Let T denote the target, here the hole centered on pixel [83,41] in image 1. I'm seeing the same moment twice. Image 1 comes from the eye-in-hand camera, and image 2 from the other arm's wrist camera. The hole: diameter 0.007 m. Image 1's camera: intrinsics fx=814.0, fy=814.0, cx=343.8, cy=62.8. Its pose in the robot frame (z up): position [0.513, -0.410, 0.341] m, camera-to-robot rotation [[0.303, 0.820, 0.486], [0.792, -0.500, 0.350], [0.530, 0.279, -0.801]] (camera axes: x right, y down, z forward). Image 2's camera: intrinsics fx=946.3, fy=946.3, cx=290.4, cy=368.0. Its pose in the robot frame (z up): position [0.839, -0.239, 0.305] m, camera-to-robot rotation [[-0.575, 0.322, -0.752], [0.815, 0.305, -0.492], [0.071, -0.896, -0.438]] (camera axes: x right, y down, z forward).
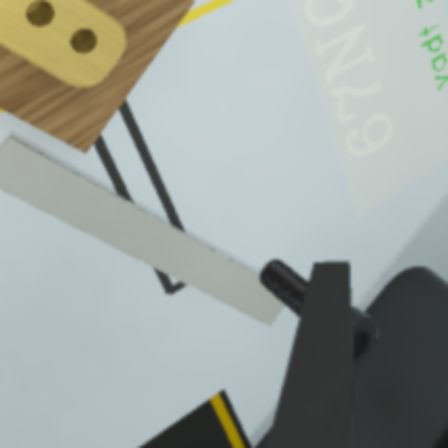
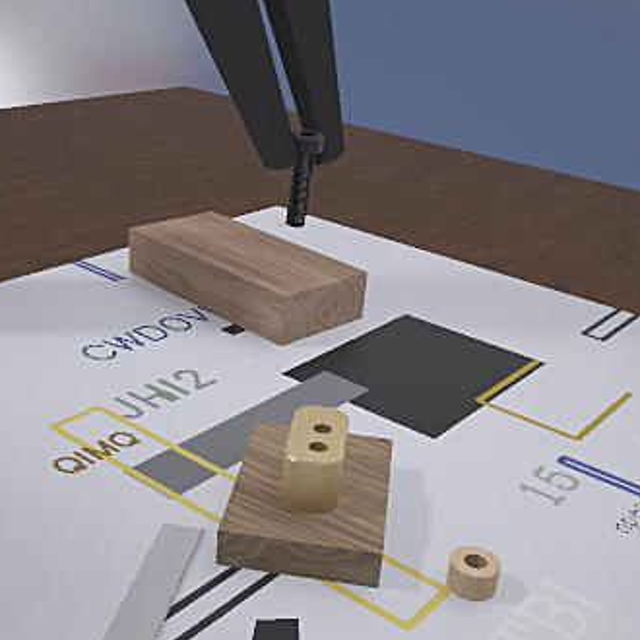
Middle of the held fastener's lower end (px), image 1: [271, 272]
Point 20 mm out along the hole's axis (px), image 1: [106, 62]
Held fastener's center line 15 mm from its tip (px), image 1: [317, 310]
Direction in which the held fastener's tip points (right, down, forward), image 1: [-0.60, -0.24, 0.76]
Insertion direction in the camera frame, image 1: [-0.53, -0.28, 0.80]
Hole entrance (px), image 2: [318, 446]
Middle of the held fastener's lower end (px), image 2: [294, 224]
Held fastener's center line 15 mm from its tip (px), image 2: [302, 174]
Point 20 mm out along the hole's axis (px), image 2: [323, 396]
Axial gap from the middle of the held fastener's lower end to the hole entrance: 87.0 mm
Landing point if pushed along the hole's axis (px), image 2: [275, 476]
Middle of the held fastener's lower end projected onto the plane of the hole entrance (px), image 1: [126, 118]

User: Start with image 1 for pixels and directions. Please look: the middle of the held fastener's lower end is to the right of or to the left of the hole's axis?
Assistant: Right

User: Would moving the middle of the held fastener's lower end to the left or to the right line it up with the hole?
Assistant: Left

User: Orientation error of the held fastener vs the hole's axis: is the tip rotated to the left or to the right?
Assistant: Left

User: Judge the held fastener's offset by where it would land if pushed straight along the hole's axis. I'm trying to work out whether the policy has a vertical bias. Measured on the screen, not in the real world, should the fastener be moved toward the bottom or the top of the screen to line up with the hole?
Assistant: Top

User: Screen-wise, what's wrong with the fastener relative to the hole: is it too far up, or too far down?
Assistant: It's too far down on the screen.

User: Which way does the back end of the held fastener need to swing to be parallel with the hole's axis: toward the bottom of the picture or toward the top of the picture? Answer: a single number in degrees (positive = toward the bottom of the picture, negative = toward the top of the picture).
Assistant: 1
